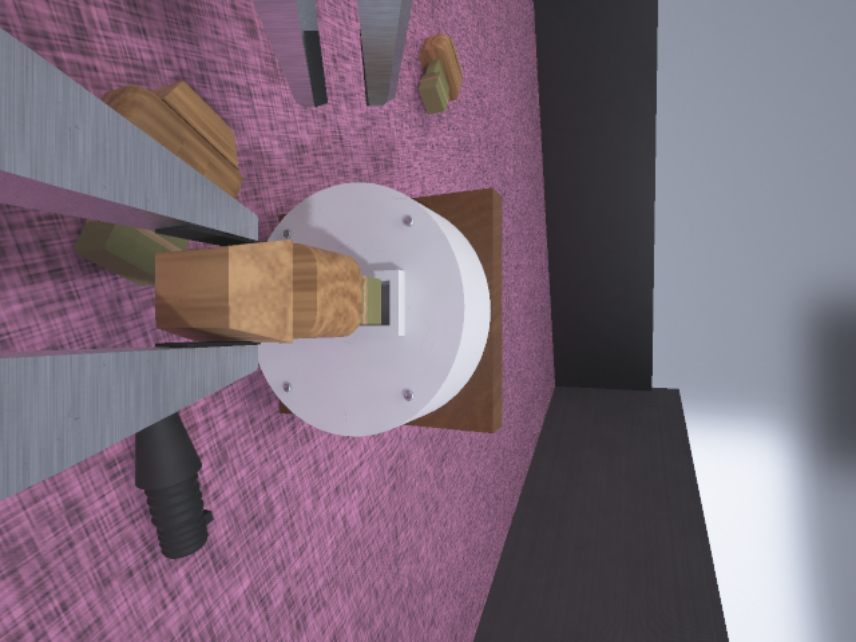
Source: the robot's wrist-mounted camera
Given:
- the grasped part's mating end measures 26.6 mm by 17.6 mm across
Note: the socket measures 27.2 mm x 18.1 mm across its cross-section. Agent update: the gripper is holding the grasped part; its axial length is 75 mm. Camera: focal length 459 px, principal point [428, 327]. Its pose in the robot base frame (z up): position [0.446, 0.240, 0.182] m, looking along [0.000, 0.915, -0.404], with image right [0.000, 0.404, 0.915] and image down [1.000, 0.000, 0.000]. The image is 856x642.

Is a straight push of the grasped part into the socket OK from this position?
Yes. It's lined up and straight, so push it straight in.
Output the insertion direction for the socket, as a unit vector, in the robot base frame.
[0.00, 1.00, 0.00]
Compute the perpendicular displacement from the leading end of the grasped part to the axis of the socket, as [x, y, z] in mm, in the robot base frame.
[0.1, 0.0, 0.0]
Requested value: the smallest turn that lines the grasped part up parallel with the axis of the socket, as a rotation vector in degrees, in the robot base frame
[0, 0, 0]
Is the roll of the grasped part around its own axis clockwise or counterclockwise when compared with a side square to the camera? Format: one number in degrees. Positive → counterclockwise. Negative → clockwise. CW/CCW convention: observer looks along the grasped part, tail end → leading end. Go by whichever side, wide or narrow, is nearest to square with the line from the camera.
+5
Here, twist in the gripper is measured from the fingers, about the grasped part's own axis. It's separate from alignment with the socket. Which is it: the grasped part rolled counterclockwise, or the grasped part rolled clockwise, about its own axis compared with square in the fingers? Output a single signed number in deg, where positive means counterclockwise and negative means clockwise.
0
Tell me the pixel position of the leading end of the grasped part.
[353, 302]
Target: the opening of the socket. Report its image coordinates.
[360, 303]
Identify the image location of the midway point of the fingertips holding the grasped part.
[245, 293]
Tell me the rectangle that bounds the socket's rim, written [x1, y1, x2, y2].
[333, 280, 389, 325]
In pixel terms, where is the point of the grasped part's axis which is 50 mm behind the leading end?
[261, 295]
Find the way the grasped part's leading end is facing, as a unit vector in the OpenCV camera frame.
[0.41, 0.00, 0.91]
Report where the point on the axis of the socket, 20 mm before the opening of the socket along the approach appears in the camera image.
[331, 301]
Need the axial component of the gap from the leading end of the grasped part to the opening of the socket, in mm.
5.3 mm
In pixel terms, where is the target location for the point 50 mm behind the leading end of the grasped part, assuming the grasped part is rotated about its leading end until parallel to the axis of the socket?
[262, 294]
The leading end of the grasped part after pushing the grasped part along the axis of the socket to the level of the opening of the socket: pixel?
[360, 303]
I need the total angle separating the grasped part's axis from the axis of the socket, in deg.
0 deg
